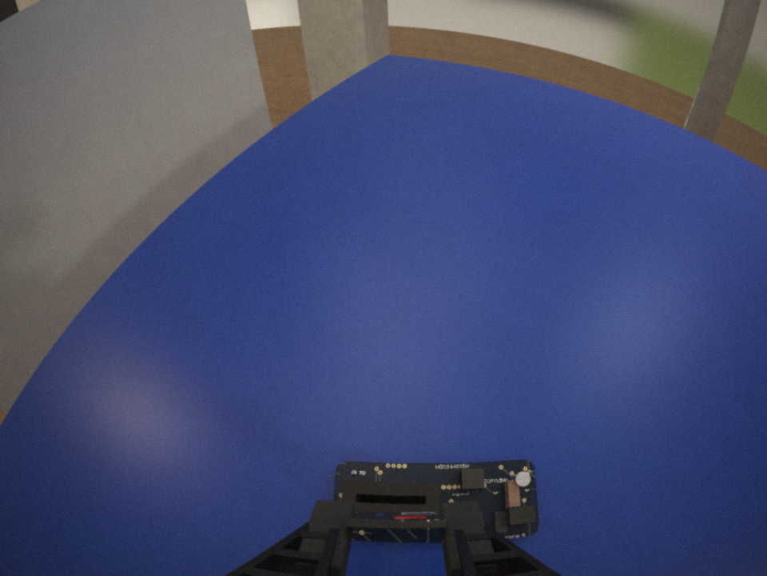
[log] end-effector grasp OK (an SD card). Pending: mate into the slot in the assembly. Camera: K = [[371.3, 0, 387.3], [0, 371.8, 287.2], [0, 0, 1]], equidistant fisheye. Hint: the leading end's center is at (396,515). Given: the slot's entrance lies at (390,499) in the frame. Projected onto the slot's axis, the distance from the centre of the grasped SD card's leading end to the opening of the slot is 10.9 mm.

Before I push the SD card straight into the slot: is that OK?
Not yet. Tilt the SD card's top 8 deg toward the top of the picture, pivoting on its leading end. Shift the SD card 2.2 mm left and 6.6 mm toward the top of the picture. Then slide it straight in.
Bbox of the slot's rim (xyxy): [355, 493, 426, 504]
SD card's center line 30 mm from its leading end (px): (396,524)
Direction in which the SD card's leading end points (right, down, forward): [0.02, 0.51, 0.86]
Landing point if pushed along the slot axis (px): (397,517)
